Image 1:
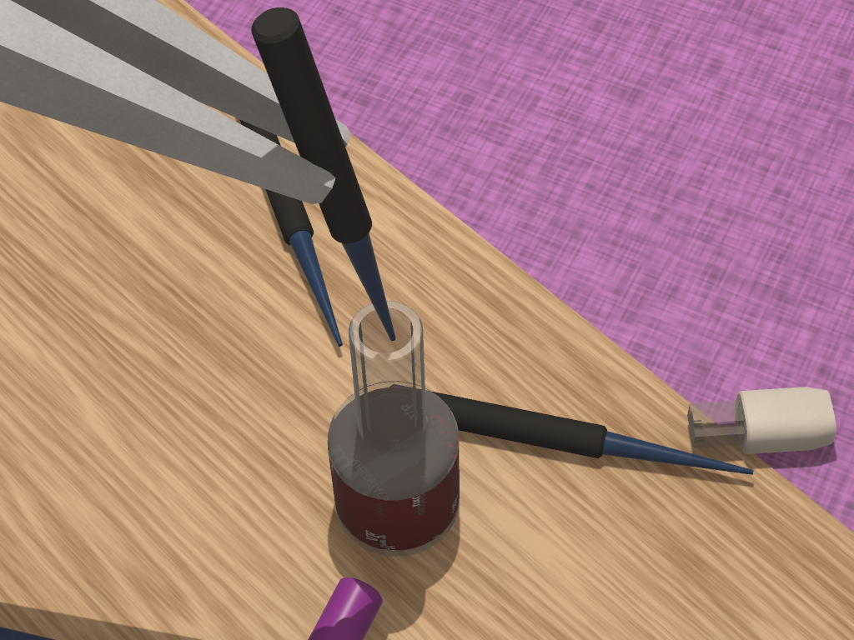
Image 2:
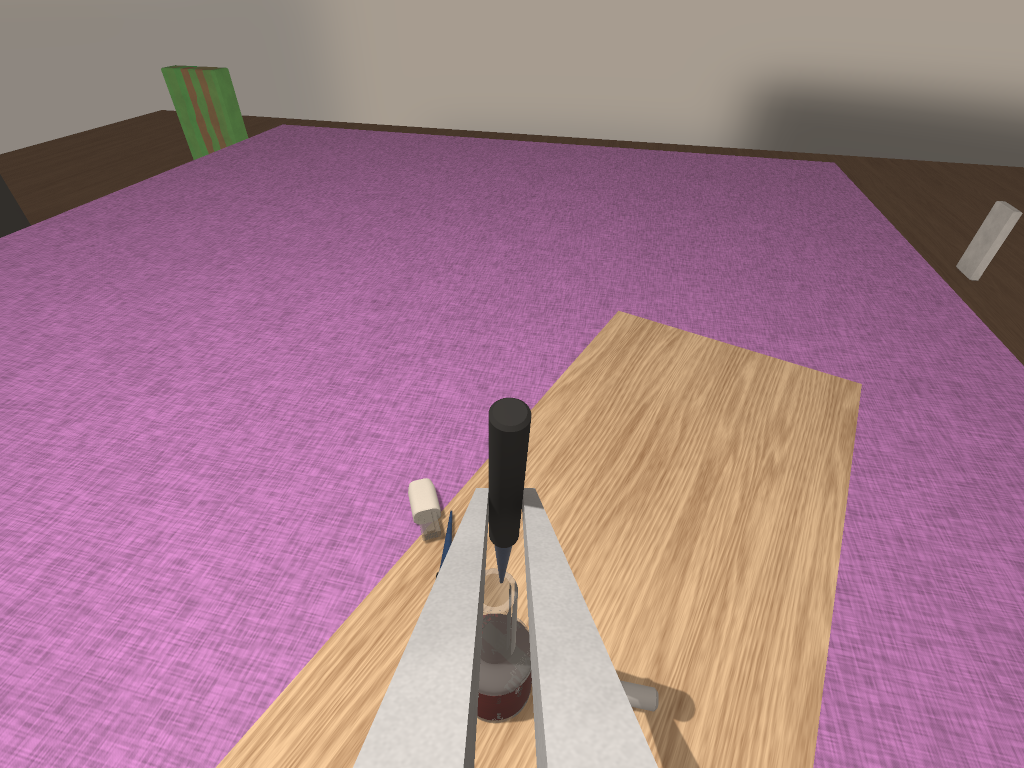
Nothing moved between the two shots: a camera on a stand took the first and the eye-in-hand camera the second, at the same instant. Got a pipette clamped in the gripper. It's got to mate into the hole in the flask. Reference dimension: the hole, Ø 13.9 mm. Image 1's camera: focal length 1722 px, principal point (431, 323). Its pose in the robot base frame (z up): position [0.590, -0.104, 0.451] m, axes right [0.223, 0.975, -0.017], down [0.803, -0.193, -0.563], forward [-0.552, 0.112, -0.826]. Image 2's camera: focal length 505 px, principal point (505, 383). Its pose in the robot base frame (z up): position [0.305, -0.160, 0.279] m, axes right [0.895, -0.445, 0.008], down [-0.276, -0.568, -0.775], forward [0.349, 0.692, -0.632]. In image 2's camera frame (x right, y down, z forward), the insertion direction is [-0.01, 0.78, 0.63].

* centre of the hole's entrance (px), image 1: (385, 330)
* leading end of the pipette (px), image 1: (393, 338)
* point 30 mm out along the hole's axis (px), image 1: (380, 259)
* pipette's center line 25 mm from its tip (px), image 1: (370, 279)
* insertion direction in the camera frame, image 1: [0.02, 0.56, 0.83]
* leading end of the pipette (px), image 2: (501, 581)
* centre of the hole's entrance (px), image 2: (494, 589)
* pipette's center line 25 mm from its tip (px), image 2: (502, 557)
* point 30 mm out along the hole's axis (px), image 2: (493, 546)
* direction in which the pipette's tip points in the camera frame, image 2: [-0.02, 0.65, 0.76]
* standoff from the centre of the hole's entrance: 0.14 cm
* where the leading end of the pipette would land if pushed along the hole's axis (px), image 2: (501, 583)
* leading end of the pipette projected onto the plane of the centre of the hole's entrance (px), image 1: (393, 341)

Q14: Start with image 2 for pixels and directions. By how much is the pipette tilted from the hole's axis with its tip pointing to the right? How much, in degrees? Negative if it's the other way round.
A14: -1

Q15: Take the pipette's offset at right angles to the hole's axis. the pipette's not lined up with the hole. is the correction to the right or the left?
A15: to the left

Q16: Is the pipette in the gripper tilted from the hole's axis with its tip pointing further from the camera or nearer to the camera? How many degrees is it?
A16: 10 deg further

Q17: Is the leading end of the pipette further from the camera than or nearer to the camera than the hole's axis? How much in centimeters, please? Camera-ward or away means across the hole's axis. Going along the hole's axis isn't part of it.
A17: 0.27 cm further

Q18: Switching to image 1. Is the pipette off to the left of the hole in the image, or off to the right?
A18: It's off to the right.

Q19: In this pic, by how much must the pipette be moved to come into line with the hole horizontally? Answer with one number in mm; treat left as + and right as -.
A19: +1.7 mm
